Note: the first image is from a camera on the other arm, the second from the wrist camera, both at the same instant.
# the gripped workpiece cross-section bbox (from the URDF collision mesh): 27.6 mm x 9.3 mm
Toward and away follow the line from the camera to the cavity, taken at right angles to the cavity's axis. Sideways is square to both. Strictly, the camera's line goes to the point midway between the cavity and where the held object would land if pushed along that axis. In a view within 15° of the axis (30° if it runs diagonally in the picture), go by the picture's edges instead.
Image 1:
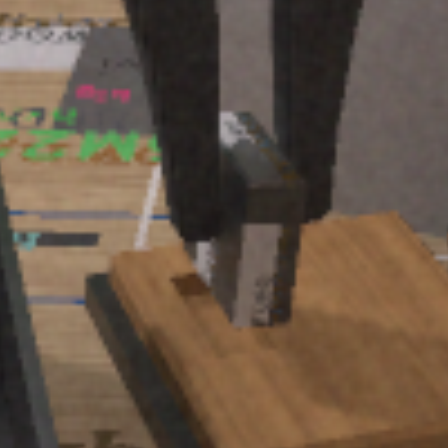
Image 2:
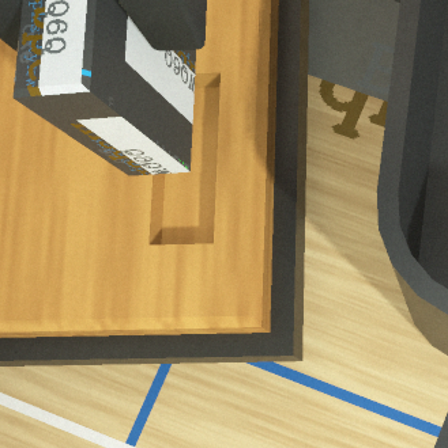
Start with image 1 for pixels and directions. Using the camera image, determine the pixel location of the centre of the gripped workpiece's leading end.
(234, 287)
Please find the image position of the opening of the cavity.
(221, 311)
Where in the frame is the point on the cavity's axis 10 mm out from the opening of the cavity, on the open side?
(221, 259)
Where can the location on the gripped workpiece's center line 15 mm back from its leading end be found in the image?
(243, 203)
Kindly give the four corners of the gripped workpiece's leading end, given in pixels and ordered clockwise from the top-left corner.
(187, 252), (233, 249), (283, 325), (235, 328)
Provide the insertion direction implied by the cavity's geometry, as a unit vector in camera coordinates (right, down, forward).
[-0.06, 0.79, 0.61]
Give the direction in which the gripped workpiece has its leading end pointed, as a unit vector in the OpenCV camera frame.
[-0.15, 0.81, 0.57]
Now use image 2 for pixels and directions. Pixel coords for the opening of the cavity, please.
(185, 157)
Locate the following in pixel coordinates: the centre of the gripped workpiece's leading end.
(166, 86)
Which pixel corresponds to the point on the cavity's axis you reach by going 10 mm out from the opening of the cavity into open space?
(159, 129)
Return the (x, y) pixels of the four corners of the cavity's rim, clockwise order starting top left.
(158, 74), (220, 72), (213, 243), (148, 245)
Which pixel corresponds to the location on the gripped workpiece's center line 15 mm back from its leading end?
(108, 29)
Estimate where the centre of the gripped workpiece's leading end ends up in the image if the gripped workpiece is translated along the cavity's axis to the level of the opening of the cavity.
(188, 113)
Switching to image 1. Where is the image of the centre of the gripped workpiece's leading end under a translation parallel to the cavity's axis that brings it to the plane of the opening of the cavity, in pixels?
(234, 333)
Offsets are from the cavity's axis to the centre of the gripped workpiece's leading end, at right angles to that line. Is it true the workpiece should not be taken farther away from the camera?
No
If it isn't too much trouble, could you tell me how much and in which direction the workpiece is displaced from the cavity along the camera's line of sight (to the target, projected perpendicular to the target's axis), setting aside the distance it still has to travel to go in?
7.1 mm toward the camera
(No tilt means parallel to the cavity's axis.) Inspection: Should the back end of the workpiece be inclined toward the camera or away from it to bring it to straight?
The back end should be inclined 2° toward the camera.
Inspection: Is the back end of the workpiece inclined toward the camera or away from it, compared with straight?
The back end is inclined 2° away from the camera.
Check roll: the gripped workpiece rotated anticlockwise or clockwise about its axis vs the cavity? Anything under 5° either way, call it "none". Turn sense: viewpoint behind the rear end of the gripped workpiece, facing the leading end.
none
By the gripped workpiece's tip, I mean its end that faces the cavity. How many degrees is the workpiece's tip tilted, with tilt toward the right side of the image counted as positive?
-6°
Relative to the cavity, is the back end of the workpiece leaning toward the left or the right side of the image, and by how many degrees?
Toward the right side, 6 degrees
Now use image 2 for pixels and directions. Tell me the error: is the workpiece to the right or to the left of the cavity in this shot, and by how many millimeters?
To the right, 4.8 millimeters
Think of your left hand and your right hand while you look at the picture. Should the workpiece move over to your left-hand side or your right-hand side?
It should move over to the left-hand side.
